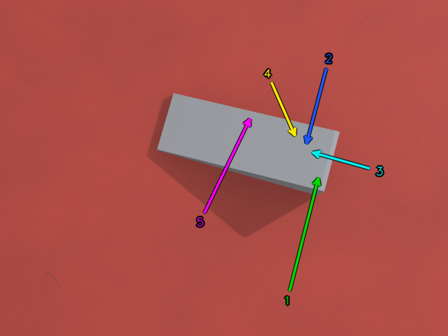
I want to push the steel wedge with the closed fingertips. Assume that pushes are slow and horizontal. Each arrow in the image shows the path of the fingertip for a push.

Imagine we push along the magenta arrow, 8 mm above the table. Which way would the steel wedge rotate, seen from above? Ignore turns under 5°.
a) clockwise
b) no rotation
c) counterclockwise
a
